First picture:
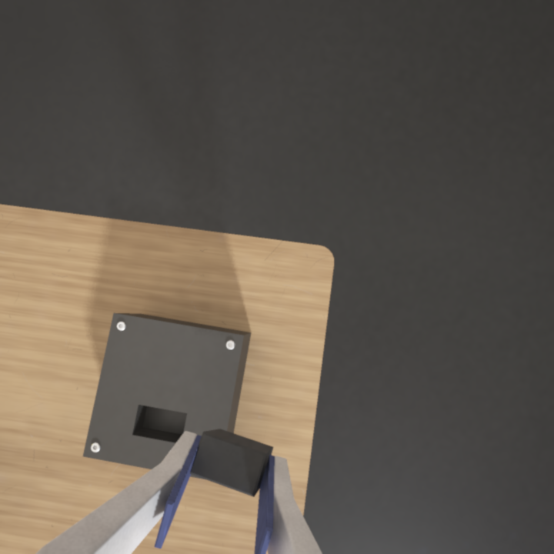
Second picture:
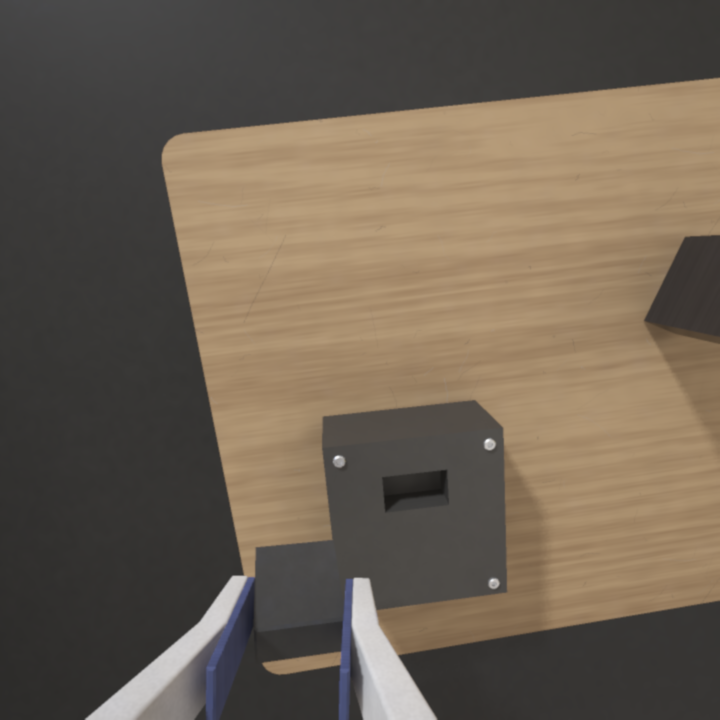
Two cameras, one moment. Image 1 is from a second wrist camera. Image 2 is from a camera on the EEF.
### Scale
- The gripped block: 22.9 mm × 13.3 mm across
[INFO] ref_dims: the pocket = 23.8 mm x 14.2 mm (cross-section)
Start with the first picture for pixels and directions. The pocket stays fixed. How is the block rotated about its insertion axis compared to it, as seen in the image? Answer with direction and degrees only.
clockwise 7 degrees

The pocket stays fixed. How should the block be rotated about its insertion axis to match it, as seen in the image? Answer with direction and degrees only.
counterclockwise 7 degrees

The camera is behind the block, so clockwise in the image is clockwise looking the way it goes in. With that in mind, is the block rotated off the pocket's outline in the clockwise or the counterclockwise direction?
It's rotated off in the clockwise direction.

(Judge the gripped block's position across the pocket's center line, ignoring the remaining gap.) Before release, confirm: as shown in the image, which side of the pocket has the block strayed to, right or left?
Right

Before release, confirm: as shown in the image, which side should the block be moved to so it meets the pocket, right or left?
Left

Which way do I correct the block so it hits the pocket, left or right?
left

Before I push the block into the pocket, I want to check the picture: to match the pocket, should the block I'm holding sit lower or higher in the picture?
higher

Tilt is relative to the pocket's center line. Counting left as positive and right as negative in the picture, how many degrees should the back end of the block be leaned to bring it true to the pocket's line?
-3°

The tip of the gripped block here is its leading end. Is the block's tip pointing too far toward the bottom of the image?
Yes

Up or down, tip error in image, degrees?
Down 14°

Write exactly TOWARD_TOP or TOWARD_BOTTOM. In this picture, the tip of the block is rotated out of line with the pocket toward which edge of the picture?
TOWARD_BOTTOM
